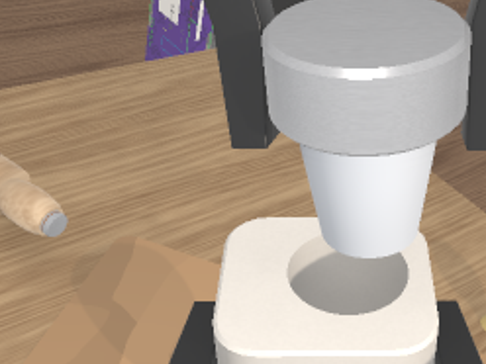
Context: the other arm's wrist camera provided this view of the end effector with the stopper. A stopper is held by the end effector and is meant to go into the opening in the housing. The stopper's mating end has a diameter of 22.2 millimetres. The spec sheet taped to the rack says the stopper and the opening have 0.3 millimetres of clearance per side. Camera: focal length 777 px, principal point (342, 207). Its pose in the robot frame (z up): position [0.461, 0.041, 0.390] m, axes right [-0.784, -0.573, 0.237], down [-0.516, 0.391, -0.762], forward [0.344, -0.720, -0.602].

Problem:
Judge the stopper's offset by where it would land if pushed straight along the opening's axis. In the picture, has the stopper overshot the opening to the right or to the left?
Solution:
It has overshot to the right.
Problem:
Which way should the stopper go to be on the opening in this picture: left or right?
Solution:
left
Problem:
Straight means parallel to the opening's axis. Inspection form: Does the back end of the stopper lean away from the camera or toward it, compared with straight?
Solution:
The back end leans 3.0° away from the camera.
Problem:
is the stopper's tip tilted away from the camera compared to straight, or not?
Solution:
no
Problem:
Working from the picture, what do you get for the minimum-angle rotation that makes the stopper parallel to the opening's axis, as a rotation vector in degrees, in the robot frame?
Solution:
[-1, -4, 1]
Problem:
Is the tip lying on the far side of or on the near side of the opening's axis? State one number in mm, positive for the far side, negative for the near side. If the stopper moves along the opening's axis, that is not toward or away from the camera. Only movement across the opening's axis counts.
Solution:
-1.7
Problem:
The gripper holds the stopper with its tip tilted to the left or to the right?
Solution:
The tip is tilted to the right.
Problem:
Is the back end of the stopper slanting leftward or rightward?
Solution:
It slants leftward.
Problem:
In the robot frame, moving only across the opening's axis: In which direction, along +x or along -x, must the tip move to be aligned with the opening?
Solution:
+x
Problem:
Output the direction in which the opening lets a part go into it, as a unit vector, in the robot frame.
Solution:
[-0.18, -0.14, -0.97]
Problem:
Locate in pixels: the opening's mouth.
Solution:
(347, 270)
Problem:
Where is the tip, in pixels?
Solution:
(369, 227)
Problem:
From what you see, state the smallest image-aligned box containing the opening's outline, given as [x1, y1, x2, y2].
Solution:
[287, 231, 408, 314]
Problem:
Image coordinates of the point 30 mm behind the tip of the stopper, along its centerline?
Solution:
(366, 71)
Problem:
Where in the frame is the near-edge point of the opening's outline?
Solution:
(345, 315)
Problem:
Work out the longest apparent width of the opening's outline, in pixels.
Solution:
121 px
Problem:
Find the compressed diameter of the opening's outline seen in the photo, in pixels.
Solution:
83 px
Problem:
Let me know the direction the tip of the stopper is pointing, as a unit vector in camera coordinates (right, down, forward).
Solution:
[0.04, 0.81, 0.58]
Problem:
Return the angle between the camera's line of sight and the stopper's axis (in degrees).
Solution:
52.9°
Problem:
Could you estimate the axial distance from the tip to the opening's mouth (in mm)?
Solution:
12.2 mm
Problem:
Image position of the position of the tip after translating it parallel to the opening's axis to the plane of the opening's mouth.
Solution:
(367, 277)
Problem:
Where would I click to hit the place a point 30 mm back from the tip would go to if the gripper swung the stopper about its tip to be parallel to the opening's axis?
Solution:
(376, 76)
